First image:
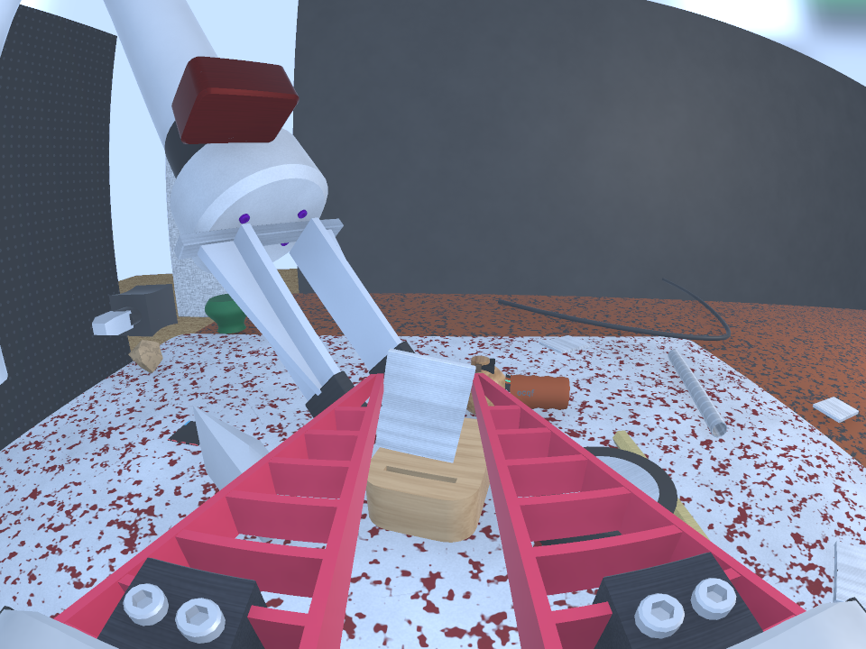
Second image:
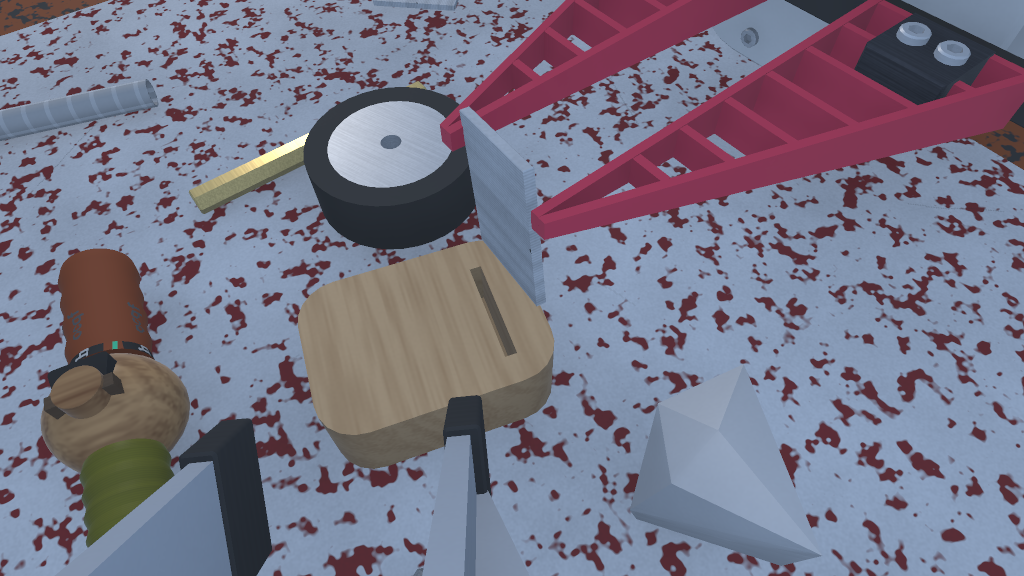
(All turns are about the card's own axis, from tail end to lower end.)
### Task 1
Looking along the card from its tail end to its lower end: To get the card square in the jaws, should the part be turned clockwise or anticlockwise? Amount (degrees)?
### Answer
8 degrees anticlockwise

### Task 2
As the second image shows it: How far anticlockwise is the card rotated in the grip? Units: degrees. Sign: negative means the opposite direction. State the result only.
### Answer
-8

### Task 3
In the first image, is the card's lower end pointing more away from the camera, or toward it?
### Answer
Away

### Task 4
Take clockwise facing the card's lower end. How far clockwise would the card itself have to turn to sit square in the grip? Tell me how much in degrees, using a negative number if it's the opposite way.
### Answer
+8

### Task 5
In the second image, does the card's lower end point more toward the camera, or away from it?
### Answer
Away

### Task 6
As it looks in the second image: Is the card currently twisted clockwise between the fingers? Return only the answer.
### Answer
Yes
